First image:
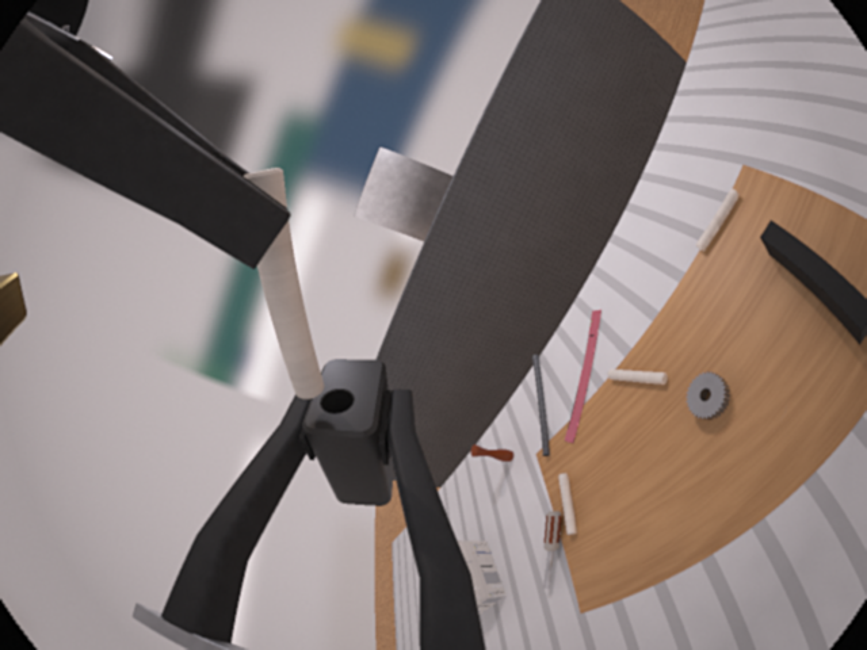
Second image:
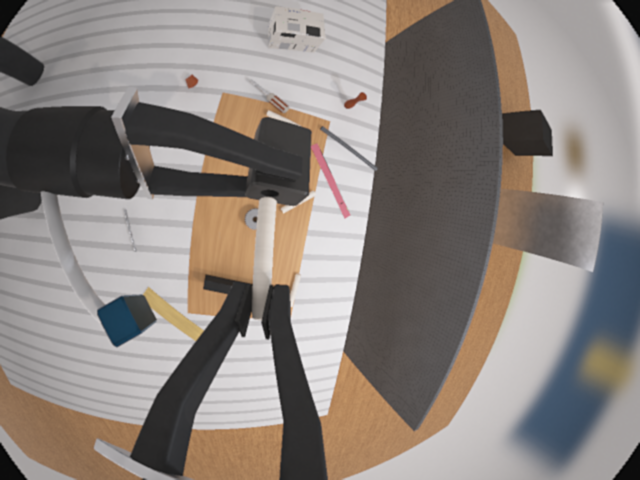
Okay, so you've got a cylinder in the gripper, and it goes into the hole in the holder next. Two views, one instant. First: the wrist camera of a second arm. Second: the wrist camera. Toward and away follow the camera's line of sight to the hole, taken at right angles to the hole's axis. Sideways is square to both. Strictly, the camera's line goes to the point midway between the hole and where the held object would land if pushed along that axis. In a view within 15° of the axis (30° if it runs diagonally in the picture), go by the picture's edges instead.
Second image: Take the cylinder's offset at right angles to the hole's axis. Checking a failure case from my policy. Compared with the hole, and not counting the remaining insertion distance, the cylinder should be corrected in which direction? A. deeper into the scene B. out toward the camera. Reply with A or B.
A
